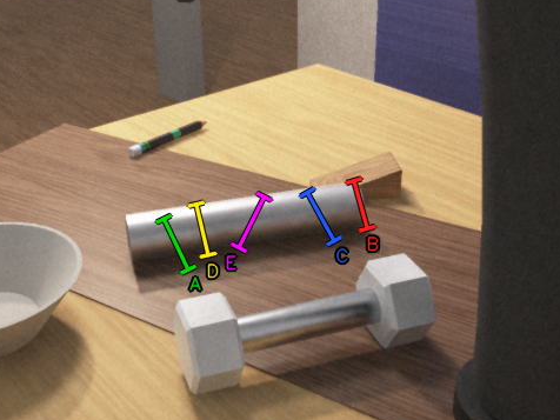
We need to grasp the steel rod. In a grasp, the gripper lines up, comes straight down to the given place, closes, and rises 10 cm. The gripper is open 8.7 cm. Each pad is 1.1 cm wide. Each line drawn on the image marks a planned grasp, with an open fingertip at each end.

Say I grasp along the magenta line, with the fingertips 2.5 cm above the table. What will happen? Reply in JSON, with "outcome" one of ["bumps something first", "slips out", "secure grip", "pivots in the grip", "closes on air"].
{"outcome": "slips out"}
